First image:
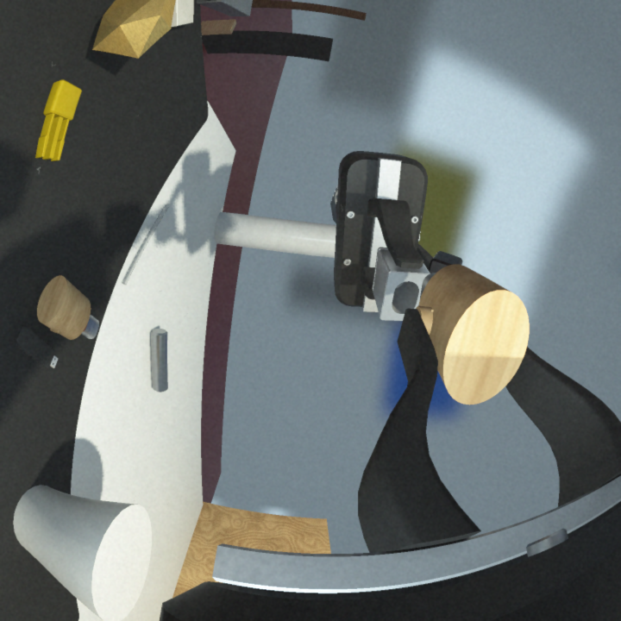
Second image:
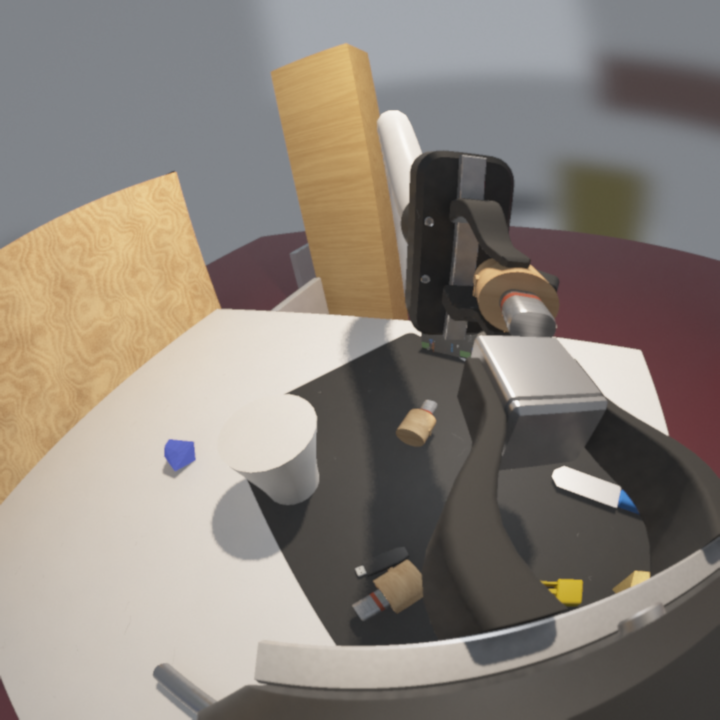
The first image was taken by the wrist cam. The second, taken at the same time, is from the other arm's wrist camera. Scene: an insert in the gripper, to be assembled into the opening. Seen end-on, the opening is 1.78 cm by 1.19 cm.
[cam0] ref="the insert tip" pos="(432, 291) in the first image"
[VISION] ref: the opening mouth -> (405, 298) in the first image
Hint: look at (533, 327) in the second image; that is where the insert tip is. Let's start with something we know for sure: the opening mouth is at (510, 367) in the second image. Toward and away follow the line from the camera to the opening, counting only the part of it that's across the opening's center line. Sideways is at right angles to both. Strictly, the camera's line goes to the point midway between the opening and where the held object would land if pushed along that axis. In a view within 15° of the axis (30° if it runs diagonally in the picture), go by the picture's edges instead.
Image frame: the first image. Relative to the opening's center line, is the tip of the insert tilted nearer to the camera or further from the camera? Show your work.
Tip at (432, 291)
50 mm back along its center line: (482, 346)
If it were straight, that would be at (480, 384)
The difference has a component of 27.9 px nearer to the camera
At about 2.12 px/mm, that's 27.9 / 2.12 = 13.2 mm
Its rear end leans asin(13.2 / 50) = 15° that way, so its tip points further from the camera
So: Further
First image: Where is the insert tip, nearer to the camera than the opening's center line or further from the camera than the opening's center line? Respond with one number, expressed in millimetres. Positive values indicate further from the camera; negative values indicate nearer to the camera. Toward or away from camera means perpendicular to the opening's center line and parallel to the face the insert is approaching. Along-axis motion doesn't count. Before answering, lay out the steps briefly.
Tip at (432, 291), opening at (405, 298)
Gap along the axis ≈ 10.4 mm
Pushed straight in, it lands at (425, 279)
Its miss has a component of 7.7 px nearer to the camera
Scale that way ≈ 1.82 px/mm
Offset = 7.7 / 1.82 = 4.2 mm
So: -4.2
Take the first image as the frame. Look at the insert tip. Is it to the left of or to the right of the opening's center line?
Right
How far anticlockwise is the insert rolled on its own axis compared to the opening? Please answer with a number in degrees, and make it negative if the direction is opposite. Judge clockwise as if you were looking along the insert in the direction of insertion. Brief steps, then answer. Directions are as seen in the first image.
Across its tip, its midline runs from (429, 308) to (435, 273)
Matched to the opening, that would run from (429, 309) to (434, 273)
So it's rolled about 1° clockwise
So: -1
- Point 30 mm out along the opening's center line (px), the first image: (423, 342)
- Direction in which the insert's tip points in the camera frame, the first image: [0.13, -0.35, 0.93]
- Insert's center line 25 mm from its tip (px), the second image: (519, 302)
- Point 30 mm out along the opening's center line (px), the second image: (479, 318)
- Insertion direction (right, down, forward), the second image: [0.00, 0.57, -0.82]
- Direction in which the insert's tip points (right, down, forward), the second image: [-0.26, 0.48, -0.84]
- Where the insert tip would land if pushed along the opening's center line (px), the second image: (547, 345)
